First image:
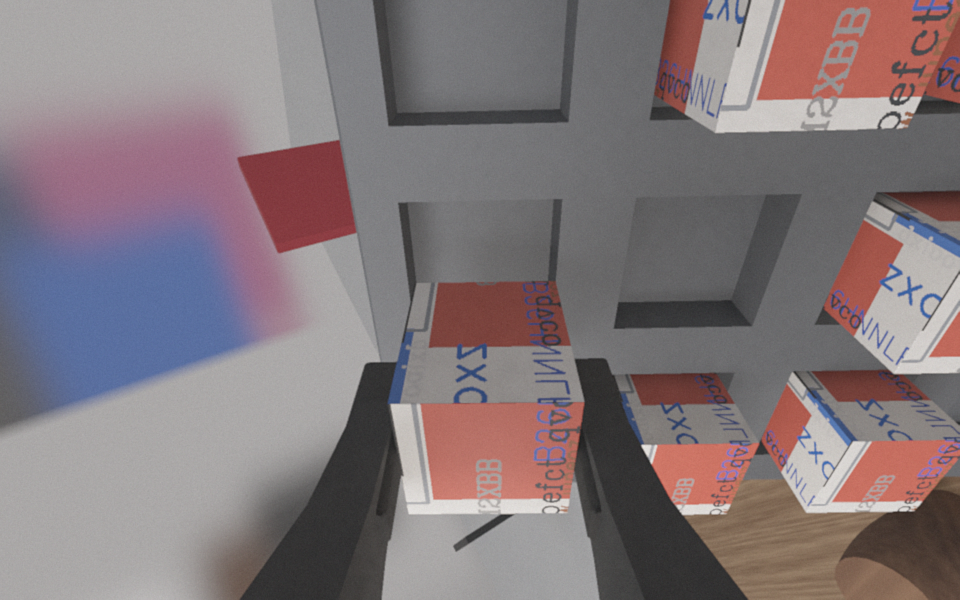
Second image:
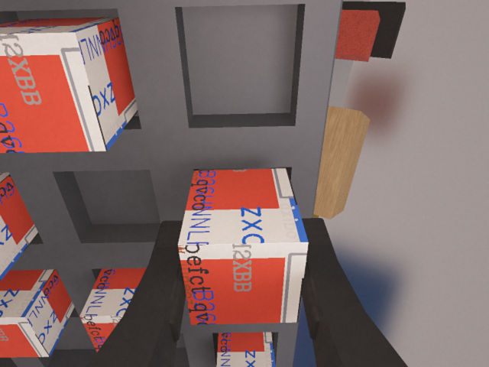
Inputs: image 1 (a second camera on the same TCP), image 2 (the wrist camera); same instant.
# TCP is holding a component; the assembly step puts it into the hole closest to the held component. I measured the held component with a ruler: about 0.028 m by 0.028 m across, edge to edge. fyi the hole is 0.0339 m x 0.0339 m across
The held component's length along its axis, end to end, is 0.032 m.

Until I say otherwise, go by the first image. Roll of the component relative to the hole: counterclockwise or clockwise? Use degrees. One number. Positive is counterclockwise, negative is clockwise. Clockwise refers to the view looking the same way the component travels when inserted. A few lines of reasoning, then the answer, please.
Across its leading end, its midline runs from (421, 337) to (551, 335)
Matched to the hole, that would run from (421, 337) to (551, 335)
So it's rolled about 0°
Answer: 0

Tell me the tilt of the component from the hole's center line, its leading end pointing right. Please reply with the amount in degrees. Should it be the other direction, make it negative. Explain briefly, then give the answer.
Leading end at (485, 336)
30 mm back along its center line: (486, 453)
If it were straight, that would be at (488, 451)
The difference has a component of 1.6 px left
At about 6.14 px/mm, that's 1.6 / 6.14 = 0.3 mm
Its rear end leans asin(0.3 / 30) = 1° that way, so its leading end points right
Answer: +1

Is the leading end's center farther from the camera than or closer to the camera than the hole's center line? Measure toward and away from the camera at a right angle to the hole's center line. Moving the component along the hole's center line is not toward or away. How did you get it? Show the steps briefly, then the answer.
The first image: leading end at (485, 336), hole at (481, 271)
The second image: leading end at (241, 206), hole at (243, 207)
Let g be the gap along the axis, d the offset away from the first image's camera, and s the offset to the right in the first image
s ≈ 0.7 mm
In the first image it looks 13.9 mm out along the axis: 0.5 g + 0.86 d - 0.01 s = 13.9
In the second image it looks -0.1 mm out along the axis: 0.61 g - 0.79 d - 0.01 s = -0.1
Solving: g = 11.9 mm, d = 9.3 mm
Answer: Farther
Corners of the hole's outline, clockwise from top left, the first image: (397, 202), (562, 198), (551, 330), (414, 332)
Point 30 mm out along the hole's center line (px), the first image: (482, 359)
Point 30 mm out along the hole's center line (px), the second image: (244, 270)
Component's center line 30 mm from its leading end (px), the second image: (243, 280)
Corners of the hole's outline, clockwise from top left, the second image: (193, 168), (291, 166), (285, 239), (201, 241)
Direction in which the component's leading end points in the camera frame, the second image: [-0.01, -0.52, 0.85]
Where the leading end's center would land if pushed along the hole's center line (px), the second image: (241, 186)
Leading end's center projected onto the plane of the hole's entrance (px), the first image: (485, 305)

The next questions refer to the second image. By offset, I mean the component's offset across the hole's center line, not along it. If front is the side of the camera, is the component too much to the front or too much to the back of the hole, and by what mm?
Too much to the front, 9.2 mm.

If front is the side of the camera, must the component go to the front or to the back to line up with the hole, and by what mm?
To the back, 9.2 mm.

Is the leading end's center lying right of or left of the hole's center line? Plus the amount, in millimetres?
Left, 0.7 mm
